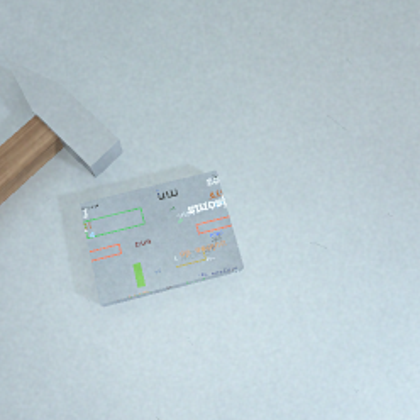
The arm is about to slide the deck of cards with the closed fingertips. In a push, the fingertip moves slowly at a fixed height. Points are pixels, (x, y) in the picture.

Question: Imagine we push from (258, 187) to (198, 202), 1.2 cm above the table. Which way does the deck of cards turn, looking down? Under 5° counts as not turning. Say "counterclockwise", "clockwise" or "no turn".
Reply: counterclockwise
